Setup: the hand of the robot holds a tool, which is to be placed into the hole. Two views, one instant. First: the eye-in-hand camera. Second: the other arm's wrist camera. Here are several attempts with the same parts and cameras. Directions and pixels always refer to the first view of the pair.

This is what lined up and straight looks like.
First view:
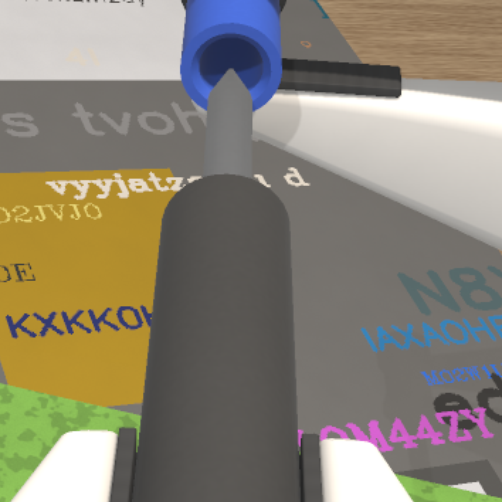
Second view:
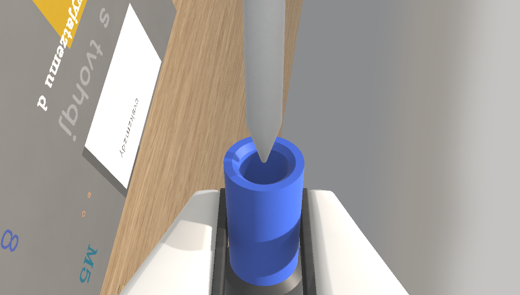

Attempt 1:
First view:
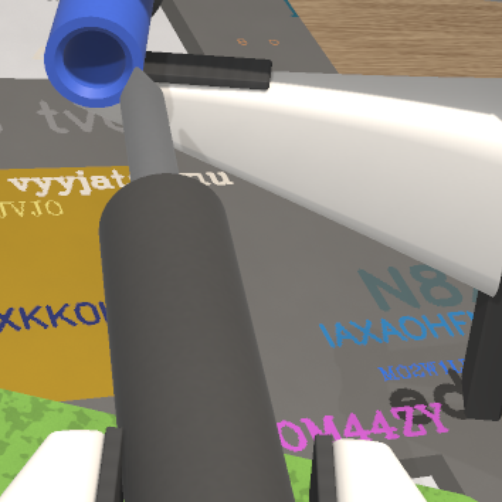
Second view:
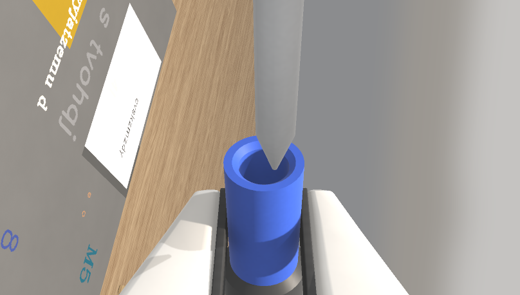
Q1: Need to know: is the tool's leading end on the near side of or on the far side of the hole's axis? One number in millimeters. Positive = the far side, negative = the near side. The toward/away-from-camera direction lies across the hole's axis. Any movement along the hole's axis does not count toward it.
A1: -3

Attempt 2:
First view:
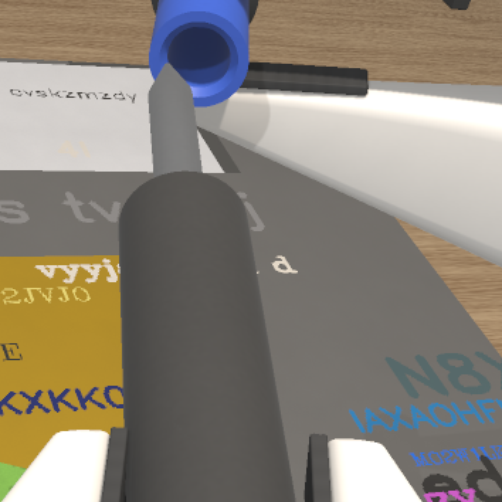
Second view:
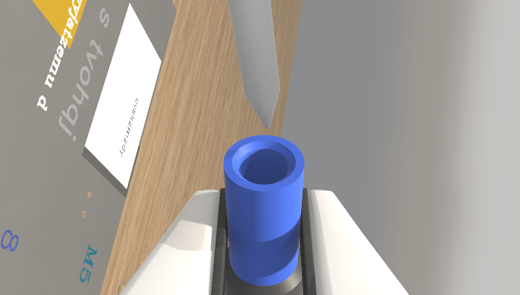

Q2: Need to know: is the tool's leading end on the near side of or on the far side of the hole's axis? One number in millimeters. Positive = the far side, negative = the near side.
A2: 0

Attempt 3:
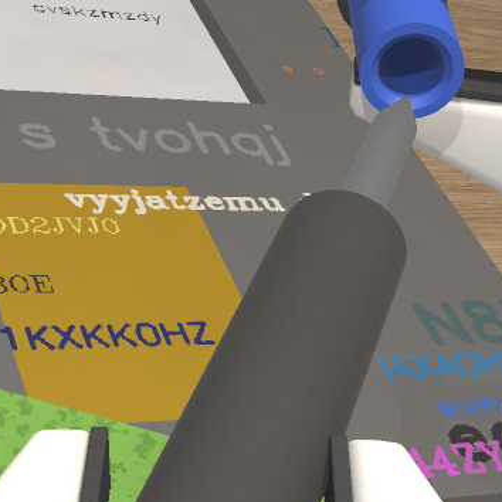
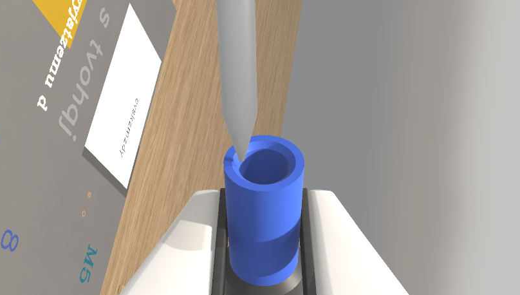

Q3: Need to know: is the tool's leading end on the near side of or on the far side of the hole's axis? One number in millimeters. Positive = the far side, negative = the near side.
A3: 3
